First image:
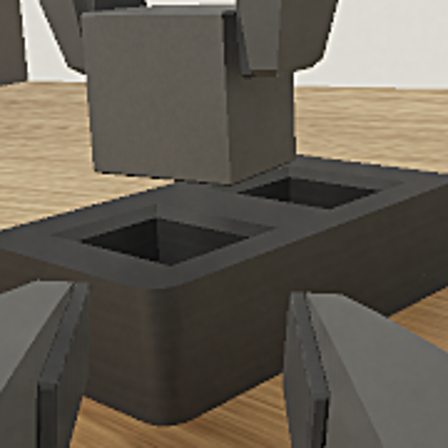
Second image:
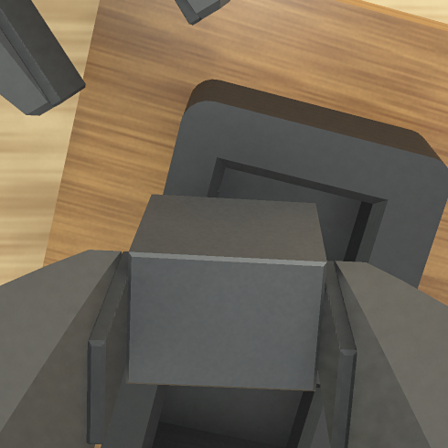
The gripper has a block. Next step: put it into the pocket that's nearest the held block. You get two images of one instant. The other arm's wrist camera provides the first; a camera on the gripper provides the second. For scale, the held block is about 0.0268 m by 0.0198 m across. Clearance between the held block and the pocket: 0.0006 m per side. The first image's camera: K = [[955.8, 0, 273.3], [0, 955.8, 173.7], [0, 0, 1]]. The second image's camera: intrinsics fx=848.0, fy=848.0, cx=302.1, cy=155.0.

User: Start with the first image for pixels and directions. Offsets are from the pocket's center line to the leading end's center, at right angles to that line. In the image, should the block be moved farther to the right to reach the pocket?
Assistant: No
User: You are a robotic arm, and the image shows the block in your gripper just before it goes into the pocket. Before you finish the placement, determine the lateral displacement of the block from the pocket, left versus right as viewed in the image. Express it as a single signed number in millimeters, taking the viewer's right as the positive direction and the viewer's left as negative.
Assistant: +6.4 mm
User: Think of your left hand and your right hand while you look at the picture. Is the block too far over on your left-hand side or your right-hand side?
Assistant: It's too far over on the right-hand side.
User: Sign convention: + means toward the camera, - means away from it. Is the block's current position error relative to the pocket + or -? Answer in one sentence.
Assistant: The error is +.
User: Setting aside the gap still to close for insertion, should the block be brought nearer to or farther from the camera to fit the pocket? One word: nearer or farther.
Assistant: farther
